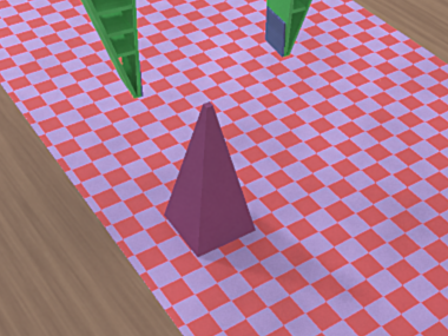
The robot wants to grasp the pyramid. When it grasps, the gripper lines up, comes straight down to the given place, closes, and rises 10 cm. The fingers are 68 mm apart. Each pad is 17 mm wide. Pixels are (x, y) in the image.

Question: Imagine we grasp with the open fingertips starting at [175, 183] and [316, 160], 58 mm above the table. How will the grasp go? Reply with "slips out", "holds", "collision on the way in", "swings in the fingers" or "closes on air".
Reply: closes on air
